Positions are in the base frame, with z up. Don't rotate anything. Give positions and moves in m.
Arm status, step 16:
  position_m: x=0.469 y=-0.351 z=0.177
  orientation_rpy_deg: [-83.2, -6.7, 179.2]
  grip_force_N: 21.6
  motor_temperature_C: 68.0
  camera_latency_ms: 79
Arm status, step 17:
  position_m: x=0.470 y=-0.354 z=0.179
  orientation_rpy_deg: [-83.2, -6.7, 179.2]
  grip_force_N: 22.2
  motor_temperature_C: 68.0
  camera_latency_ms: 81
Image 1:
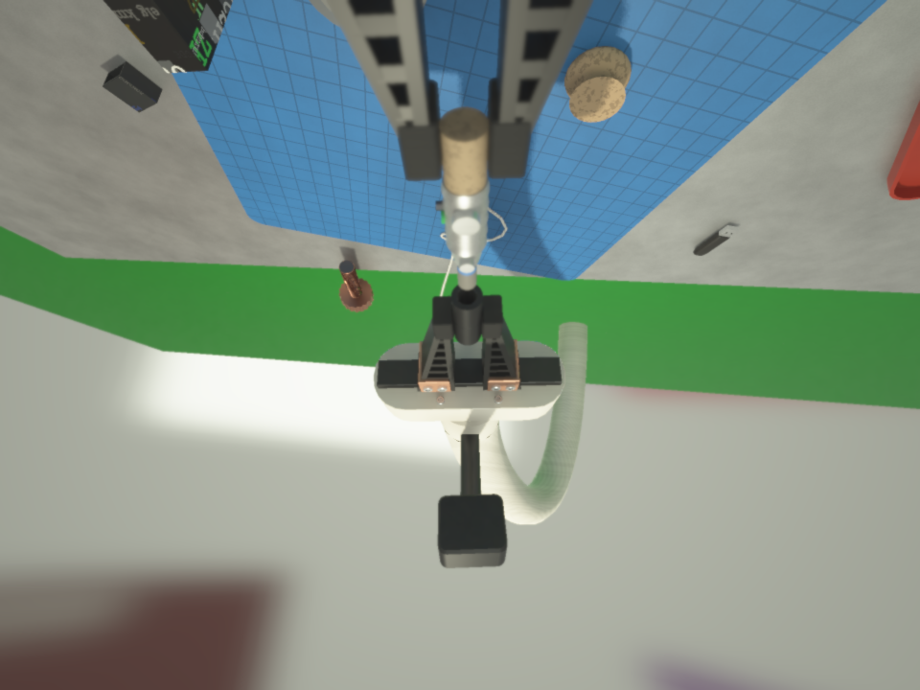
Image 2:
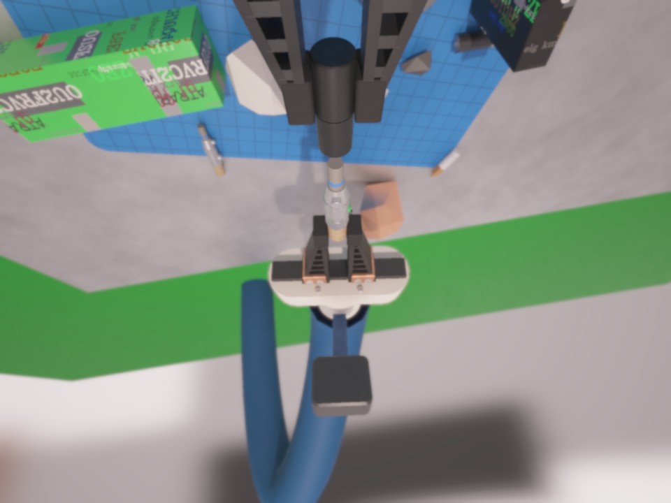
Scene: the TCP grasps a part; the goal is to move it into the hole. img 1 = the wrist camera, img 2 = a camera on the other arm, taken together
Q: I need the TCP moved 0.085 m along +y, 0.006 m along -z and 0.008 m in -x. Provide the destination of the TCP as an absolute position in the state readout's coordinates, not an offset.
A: x=0.462 y=-0.269 z=0.173
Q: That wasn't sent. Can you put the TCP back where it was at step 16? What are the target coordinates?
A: x=0.469 y=-0.351 z=0.177
